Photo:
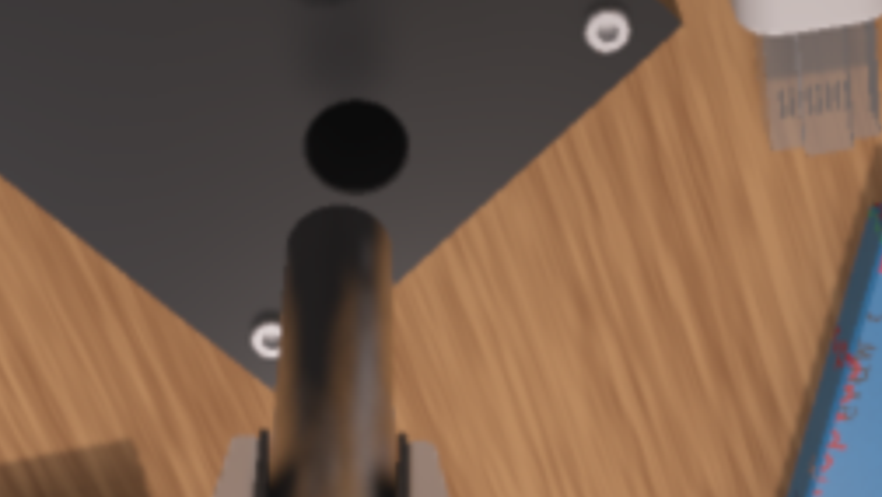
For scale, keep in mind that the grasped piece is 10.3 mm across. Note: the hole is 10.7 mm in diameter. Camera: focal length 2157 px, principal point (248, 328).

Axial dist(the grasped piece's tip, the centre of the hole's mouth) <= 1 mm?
No
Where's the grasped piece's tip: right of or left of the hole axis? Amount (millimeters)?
Left, 1.5 mm
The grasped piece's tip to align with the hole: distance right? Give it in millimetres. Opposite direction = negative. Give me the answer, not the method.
1.5
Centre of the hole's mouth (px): (356, 147)
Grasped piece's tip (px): (339, 251)
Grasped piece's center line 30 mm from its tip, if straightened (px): (333, 423)
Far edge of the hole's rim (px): (355, 192)
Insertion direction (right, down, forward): [0.05, -0.51, 0.86]
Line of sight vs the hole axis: 26°
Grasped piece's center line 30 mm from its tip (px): (333, 423)
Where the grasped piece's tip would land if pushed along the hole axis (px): (342, 148)
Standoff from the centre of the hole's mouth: 22.5 mm
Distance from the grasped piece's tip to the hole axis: 1.5 mm
